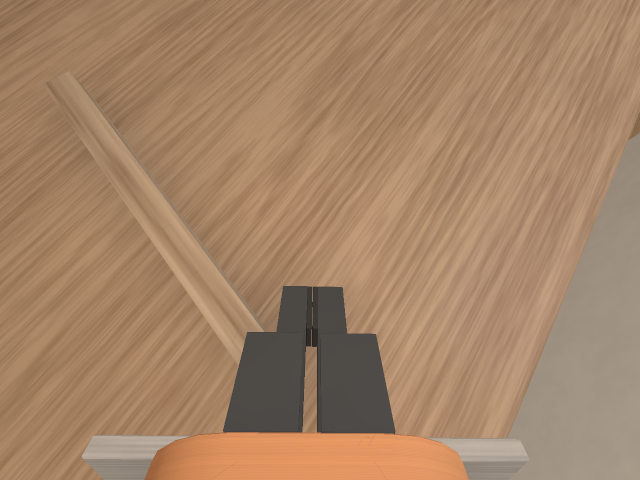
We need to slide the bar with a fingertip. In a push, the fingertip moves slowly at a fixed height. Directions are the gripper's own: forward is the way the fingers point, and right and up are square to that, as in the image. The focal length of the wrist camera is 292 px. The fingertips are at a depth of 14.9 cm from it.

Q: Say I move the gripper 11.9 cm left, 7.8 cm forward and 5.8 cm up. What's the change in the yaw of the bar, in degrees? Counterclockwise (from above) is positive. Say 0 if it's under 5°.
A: 0

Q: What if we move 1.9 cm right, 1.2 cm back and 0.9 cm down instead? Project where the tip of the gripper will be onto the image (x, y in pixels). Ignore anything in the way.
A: [350, 326]

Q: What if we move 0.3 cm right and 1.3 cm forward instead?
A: [319, 279]
